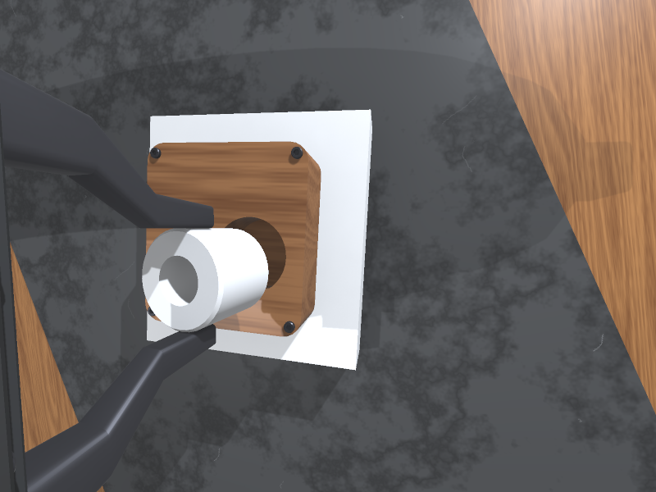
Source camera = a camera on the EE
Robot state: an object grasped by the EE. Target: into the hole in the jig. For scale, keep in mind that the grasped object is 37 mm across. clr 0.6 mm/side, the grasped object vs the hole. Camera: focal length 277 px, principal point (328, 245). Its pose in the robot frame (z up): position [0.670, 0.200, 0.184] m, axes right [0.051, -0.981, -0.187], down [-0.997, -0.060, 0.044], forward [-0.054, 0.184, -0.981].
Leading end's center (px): (232, 269)
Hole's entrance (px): (249, 255)
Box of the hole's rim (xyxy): [214, 217, 285, 293]
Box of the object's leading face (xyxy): [199, 228, 268, 310]
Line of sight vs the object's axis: 39.1 degrees
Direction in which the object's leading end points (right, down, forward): [0.33, -0.05, 0.94]
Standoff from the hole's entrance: 1.44 cm
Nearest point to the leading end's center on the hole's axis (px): (234, 258)
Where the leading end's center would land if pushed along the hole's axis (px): (247, 266)
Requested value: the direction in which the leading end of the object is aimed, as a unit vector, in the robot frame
[0.02, -0.15, -0.99]
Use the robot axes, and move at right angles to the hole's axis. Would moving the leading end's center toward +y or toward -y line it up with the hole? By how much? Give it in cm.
-y, 0.07 cm
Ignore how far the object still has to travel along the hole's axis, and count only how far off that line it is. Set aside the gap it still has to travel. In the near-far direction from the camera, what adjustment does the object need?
Move it nearer the camera.
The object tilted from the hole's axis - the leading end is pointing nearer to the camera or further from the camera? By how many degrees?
Nearer, 8.5 degrees
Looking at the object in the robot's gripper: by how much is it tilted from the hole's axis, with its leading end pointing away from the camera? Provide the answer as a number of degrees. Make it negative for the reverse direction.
-8.5
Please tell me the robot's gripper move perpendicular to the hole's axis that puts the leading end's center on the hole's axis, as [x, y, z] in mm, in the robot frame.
[5.4, -0.7, 0.0]
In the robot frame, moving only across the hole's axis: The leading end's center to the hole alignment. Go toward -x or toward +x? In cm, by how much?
+x, 0.54 cm
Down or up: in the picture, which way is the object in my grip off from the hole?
down
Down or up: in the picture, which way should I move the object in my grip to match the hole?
up
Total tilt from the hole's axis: 8.6 degrees
